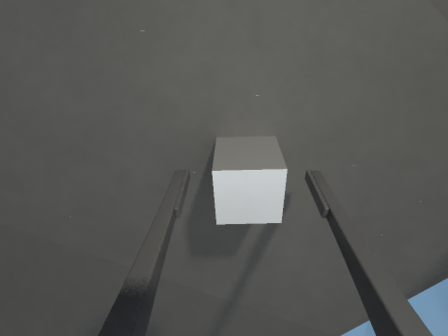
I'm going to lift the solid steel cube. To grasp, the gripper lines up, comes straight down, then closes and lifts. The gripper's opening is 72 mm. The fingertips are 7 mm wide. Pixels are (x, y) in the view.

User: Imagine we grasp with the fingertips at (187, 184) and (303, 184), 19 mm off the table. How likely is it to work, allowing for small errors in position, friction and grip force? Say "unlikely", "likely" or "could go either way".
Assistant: likely
